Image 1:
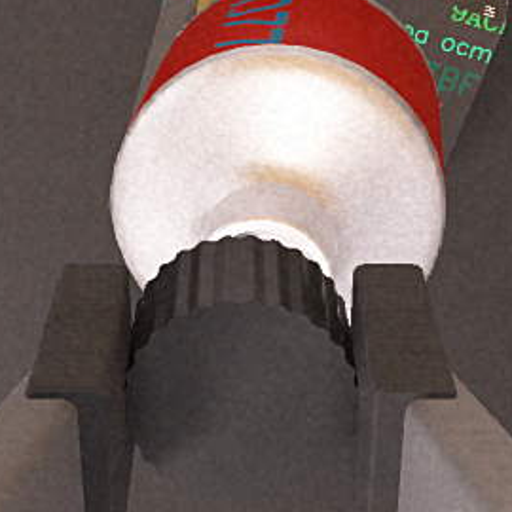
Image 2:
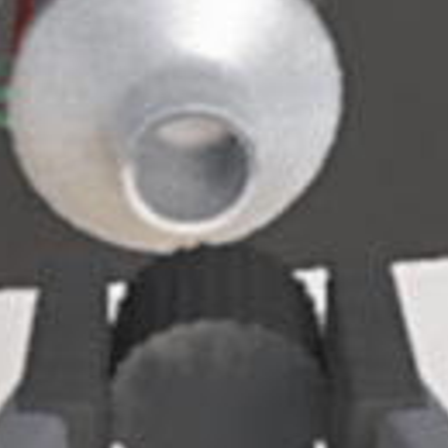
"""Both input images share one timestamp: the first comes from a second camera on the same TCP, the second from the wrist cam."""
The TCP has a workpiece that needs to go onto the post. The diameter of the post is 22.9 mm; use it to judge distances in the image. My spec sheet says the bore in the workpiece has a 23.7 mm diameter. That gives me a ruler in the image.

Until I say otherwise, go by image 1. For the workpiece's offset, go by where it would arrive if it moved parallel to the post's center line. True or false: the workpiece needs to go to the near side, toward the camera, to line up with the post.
False
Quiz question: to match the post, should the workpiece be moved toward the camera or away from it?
Away from it
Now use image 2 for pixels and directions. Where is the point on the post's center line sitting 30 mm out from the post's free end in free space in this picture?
[215, 271]
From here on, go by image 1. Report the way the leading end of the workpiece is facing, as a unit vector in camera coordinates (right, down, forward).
[0.00, -0.50, 0.87]
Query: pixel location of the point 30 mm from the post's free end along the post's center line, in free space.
[242, 383]
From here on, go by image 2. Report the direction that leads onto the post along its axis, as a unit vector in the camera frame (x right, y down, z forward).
[-0.19, -0.40, 0.89]
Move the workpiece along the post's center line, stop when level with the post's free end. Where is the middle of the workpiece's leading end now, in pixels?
[192, 220]
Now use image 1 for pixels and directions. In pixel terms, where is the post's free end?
[262, 283]
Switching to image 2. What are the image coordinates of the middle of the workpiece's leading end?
[216, 329]
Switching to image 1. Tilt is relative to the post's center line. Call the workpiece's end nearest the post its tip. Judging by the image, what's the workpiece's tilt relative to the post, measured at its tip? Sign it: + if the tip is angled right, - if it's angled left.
-6°
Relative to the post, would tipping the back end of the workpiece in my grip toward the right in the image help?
No
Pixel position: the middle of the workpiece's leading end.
[241, 333]
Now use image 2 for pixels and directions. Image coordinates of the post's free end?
[191, 172]
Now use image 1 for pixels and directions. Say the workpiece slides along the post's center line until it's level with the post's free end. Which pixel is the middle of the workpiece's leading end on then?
[262, 233]
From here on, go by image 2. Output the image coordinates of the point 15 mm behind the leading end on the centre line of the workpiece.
[218, 395]
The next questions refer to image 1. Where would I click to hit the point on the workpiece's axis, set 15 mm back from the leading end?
[241, 391]
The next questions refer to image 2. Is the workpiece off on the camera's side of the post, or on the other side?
the other side
